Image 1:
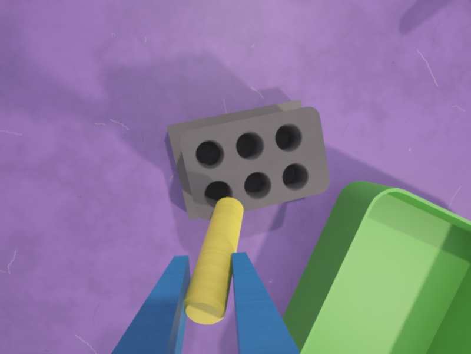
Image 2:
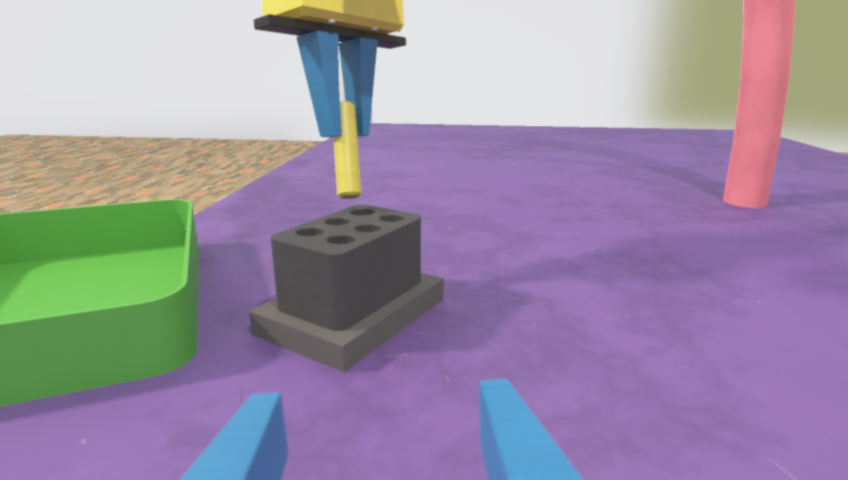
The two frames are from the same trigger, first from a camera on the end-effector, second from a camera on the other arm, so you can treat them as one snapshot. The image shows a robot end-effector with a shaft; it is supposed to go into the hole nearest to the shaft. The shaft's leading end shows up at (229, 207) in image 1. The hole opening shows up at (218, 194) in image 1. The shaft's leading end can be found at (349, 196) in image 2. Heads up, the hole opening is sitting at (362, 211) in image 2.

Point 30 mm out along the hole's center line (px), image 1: (223, 206)
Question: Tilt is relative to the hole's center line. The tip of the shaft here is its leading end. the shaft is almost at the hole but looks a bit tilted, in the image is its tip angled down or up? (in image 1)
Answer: its tip is angled up.
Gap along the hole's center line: 10.0 mm
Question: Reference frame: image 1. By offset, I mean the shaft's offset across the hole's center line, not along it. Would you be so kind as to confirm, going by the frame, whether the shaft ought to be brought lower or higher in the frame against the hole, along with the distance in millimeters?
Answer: Higher, 5.5 mm
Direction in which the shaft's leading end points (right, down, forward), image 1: [0.13, -0.49, 0.86]
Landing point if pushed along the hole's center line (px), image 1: (227, 203)
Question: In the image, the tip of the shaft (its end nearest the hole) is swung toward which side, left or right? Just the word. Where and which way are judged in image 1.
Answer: right
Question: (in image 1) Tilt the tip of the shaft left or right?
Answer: Left
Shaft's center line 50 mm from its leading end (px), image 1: (210, 283)
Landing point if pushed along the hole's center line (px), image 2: (350, 211)
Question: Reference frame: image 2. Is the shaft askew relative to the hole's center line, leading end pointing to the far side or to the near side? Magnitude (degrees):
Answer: Near side, 28°
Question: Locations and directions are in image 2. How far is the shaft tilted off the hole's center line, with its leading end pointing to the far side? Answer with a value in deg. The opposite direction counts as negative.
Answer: -28
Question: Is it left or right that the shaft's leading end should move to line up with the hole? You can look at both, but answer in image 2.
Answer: Right
